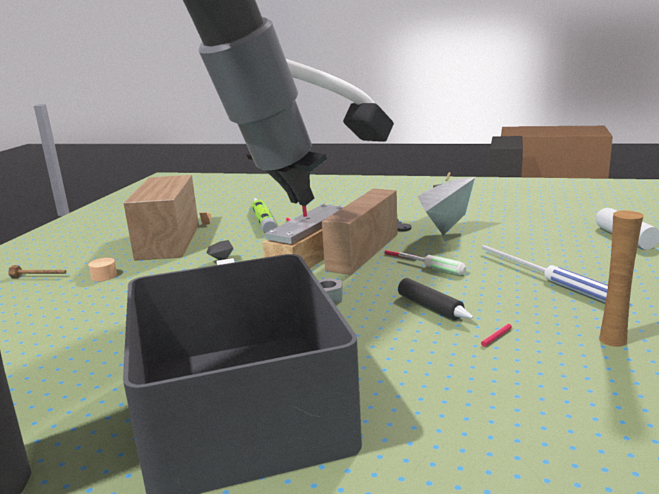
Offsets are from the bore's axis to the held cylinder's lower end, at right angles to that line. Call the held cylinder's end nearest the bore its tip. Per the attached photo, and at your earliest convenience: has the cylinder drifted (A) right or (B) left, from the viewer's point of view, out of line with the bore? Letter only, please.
B
